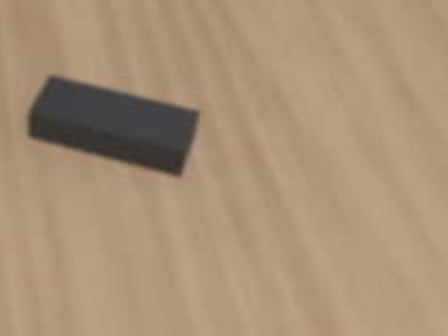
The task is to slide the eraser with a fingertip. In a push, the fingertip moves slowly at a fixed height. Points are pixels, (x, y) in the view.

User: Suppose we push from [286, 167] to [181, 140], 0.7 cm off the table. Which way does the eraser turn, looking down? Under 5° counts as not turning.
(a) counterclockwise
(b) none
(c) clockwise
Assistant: b
